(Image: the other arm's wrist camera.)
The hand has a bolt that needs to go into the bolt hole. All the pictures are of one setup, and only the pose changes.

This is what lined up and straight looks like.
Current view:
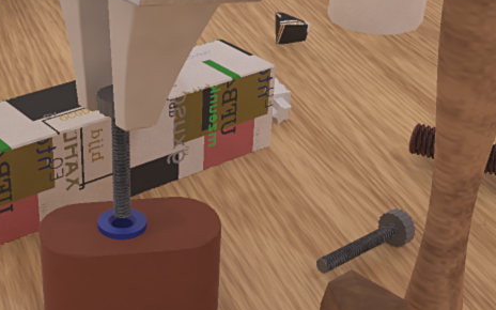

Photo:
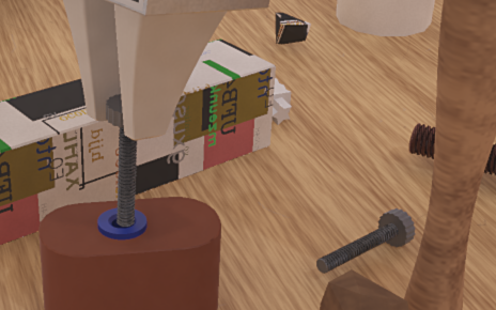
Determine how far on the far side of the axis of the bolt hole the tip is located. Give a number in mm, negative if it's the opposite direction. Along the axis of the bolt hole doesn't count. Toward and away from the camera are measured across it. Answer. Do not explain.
-1.2

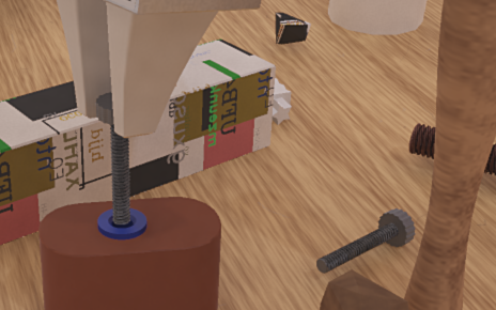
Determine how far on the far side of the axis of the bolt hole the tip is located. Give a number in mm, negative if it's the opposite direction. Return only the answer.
-0.1

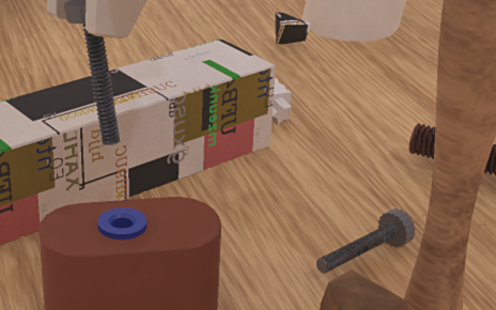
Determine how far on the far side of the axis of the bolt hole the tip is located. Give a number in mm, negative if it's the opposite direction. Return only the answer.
-7.2

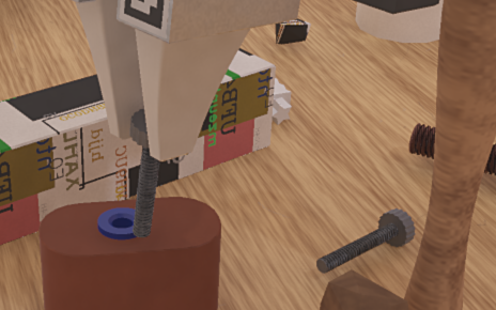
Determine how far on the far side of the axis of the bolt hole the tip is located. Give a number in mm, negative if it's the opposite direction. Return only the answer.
-8.6

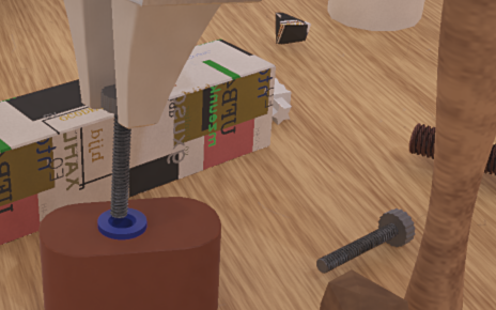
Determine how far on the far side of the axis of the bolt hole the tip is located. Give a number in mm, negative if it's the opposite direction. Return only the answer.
2.8

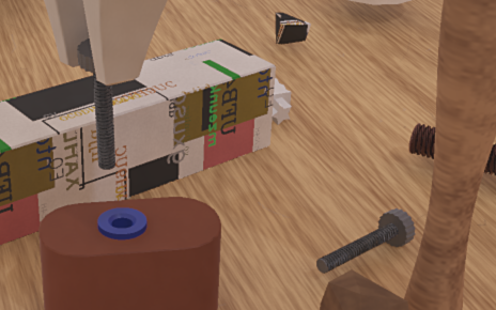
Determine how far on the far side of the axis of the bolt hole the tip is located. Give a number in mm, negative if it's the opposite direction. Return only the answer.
6.6

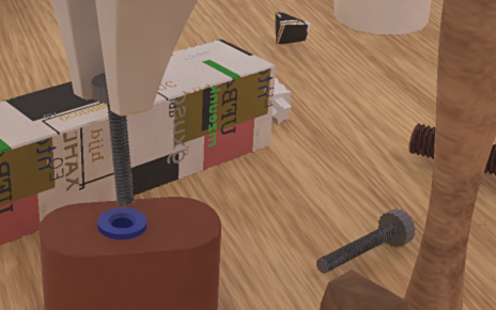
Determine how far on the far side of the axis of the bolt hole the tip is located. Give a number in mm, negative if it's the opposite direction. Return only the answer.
1.1
